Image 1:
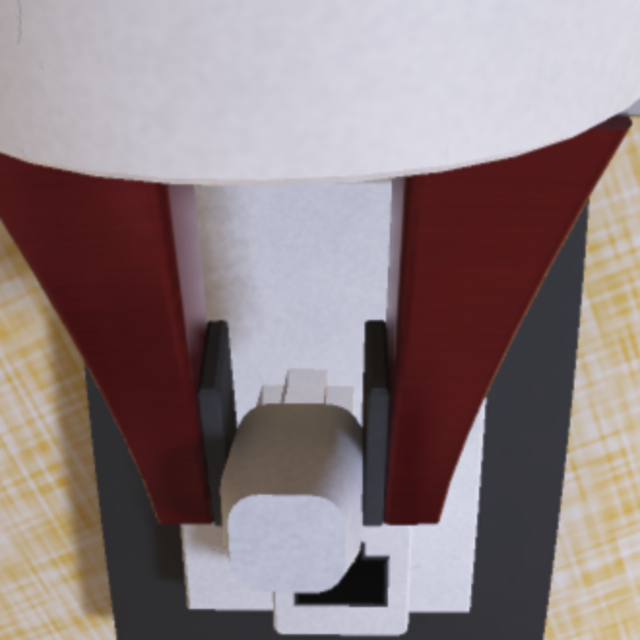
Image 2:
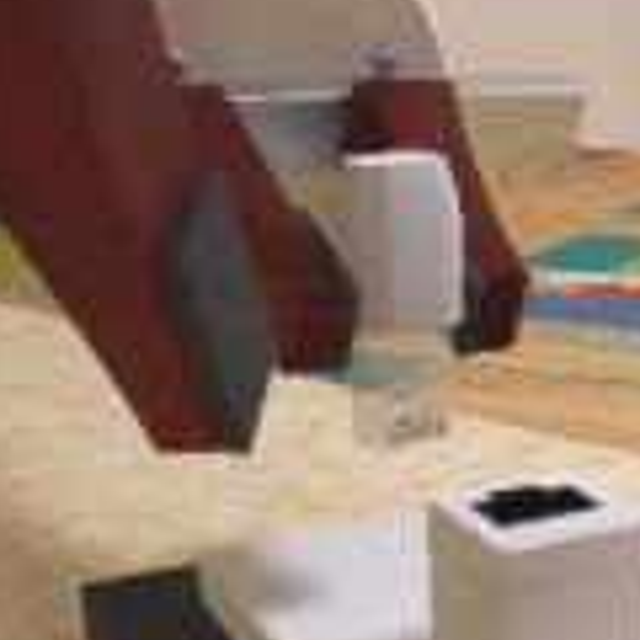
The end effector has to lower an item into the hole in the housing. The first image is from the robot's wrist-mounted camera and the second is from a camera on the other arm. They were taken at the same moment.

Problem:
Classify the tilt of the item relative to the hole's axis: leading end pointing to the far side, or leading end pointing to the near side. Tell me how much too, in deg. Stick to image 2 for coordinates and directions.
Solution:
1° to the far side
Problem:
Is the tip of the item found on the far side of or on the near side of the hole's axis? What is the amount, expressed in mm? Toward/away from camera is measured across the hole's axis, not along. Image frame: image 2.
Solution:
22.0 mm to the far side
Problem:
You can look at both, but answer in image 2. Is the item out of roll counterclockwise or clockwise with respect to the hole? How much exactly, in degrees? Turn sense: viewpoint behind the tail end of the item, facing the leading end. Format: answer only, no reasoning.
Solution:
0°
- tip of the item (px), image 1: [308, 408]
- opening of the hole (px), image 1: [340, 581]
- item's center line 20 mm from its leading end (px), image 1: [297, 476]
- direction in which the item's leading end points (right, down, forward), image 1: [0.04, -0.44, 0.90]
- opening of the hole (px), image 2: [536, 505]
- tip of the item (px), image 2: [404, 437]
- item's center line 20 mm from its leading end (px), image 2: [397, 282]
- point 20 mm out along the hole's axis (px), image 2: [535, 332]
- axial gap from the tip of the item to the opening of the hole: 1.2 mm
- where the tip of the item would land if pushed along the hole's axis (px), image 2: [404, 446]
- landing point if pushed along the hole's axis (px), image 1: [308, 405]
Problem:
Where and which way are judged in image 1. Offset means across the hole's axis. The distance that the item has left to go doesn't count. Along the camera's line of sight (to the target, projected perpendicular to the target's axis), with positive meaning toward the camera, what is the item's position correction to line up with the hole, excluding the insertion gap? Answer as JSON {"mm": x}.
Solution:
{"mm": -26.3}
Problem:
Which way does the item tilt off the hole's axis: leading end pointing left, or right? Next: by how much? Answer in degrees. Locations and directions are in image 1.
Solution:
1° right
